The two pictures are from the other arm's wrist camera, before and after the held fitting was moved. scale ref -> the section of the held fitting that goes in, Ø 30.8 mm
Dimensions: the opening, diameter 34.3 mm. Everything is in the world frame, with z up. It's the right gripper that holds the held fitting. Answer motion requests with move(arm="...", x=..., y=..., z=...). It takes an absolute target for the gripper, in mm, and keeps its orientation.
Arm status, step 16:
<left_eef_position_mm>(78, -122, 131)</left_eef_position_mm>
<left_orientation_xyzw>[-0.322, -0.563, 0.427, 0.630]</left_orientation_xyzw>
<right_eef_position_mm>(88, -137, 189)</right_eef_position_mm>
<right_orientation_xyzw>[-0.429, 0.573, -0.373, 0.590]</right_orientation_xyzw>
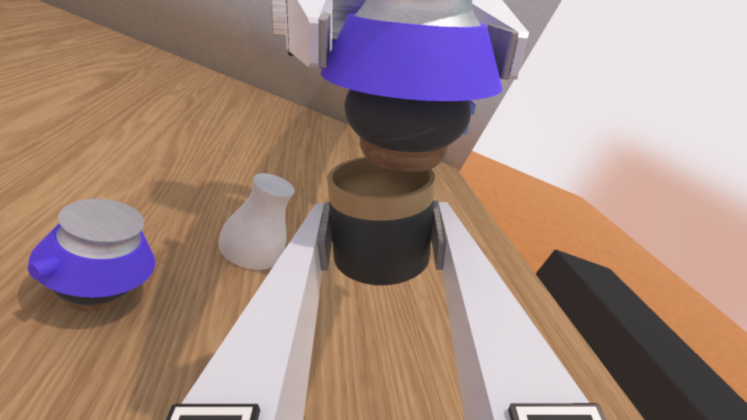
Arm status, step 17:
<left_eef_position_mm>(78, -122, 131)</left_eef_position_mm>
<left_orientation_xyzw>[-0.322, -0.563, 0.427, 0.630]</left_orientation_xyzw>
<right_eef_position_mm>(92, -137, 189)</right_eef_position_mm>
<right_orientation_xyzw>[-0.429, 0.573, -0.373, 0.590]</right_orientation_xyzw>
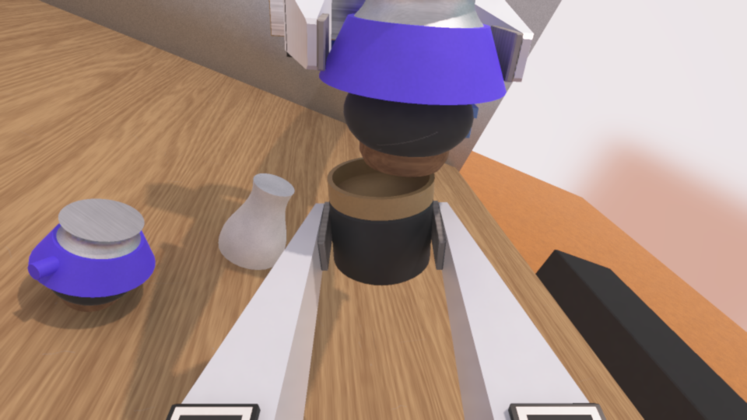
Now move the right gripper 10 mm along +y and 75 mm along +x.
move(arm="right", x=167, y=-127, z=189)
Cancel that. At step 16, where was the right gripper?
(88, -137, 189)
